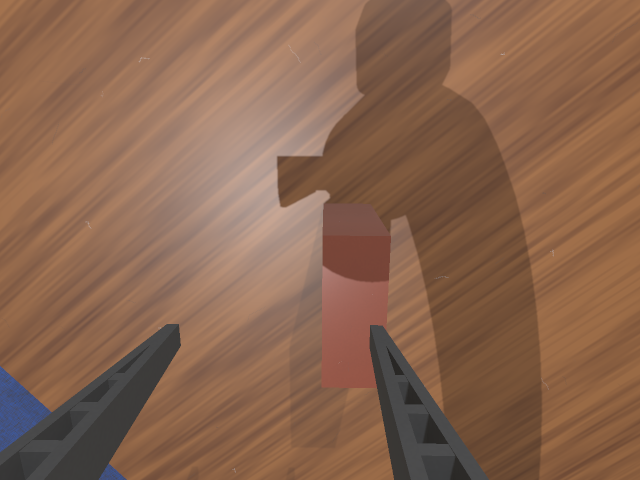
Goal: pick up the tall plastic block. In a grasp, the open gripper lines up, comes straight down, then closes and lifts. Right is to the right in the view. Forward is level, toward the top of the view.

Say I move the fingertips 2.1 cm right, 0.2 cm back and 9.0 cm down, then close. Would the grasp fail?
No.

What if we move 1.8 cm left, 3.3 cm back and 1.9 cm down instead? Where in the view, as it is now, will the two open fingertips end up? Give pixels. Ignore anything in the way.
(153, 397) and (306, 399)

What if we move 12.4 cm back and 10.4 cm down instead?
(258, 441) and (344, 442)
